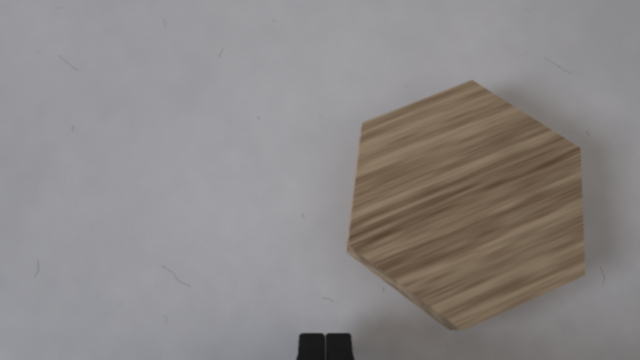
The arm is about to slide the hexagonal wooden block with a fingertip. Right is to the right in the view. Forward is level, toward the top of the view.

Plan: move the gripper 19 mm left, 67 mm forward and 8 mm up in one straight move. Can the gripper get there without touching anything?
Yes.

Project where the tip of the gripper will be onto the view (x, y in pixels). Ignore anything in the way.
(269, 147)

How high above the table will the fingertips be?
19 mm
